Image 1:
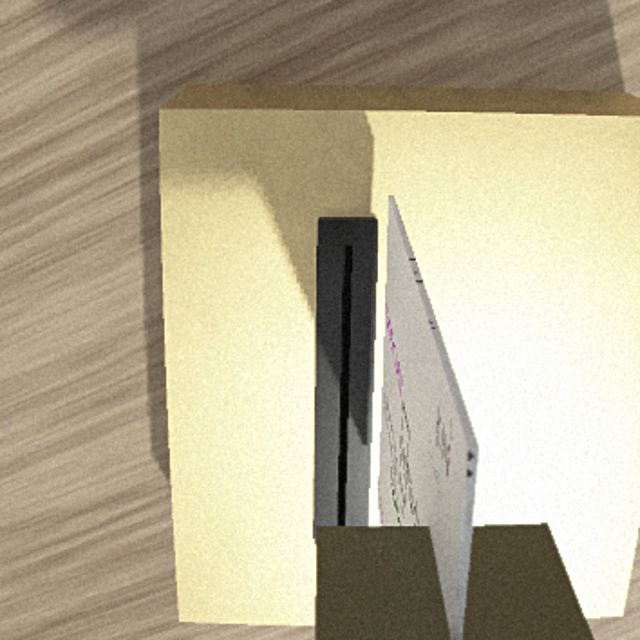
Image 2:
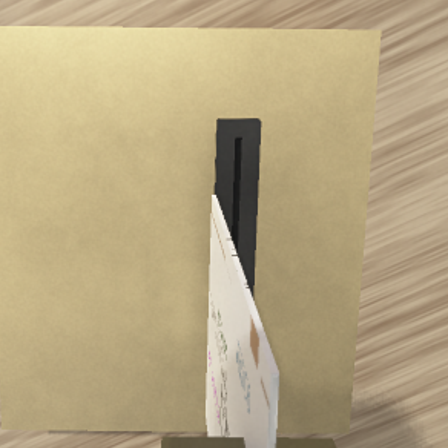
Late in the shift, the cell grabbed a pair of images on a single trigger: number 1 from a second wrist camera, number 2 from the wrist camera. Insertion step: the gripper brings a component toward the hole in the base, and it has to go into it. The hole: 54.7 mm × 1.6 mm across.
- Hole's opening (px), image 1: (344, 394)
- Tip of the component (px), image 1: (385, 356)
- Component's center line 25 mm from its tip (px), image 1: (397, 422)
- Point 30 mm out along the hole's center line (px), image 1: (350, 475)
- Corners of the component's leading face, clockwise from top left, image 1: (387, 203), (393, 203), (382, 492), (377, 492)
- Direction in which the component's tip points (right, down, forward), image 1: [0.01, -0.23, 0.97]
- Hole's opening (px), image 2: (234, 250)
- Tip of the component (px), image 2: (210, 308)
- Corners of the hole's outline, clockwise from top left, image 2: (235, 140), (241, 140), (234, 352), (227, 352)
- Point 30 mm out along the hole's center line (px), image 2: (249, 294)
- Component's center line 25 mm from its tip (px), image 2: (219, 356)
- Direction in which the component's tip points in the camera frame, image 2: [0.01, -0.23, 0.97]
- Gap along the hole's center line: 9.9 mm
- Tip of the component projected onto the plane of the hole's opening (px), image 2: (207, 293)
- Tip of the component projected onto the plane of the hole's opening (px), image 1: (381, 335)

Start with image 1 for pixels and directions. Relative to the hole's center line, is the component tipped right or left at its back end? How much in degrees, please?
0.0 degrees

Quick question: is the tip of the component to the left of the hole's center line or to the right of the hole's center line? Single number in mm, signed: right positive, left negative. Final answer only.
+7.7

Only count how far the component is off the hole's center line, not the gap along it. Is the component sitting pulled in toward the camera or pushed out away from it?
Pulled in toward the camera, 10.2 mm.

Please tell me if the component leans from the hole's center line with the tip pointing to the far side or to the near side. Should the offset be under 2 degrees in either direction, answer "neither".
neither
